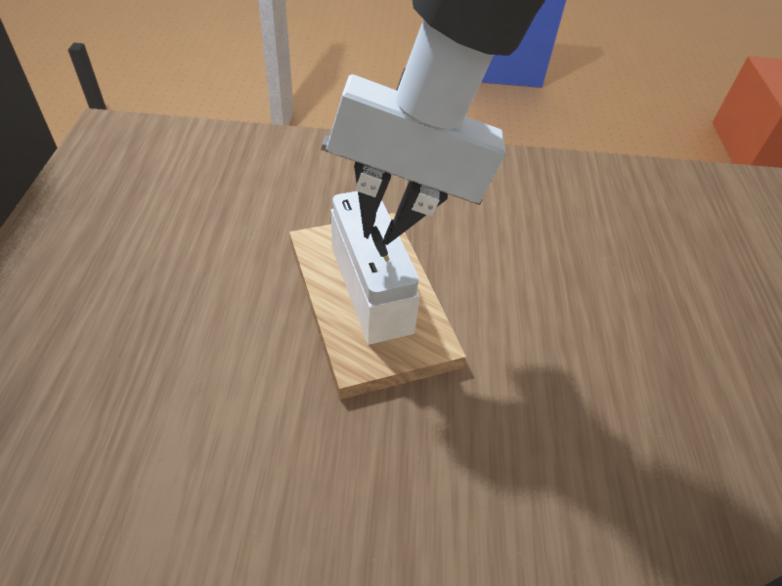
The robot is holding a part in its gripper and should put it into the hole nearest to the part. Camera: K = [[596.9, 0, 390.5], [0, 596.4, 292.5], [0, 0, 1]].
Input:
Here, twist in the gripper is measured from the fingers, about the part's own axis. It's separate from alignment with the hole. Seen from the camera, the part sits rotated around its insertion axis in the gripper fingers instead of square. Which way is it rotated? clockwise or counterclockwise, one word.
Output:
counterclockwise
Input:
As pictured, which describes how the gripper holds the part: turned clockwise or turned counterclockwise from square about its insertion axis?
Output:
It's held turned counterclockwise from square.
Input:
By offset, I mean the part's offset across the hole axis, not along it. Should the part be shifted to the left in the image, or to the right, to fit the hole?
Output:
It should be shifted to the left.
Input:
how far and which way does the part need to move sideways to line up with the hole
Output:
11 mm left
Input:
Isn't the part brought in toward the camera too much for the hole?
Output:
No
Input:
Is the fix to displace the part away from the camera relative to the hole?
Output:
No
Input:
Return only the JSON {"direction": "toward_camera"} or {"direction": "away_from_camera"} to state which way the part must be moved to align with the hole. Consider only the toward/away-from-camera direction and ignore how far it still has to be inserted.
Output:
{"direction": "toward_camera"}
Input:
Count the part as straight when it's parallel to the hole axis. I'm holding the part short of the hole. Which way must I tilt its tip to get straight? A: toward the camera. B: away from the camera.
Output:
A
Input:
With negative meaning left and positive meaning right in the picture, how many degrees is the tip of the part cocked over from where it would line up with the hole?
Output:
19°
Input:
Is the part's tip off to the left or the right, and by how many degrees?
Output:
The right, 19°
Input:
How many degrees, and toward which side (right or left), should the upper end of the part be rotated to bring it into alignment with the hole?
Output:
19° to the right
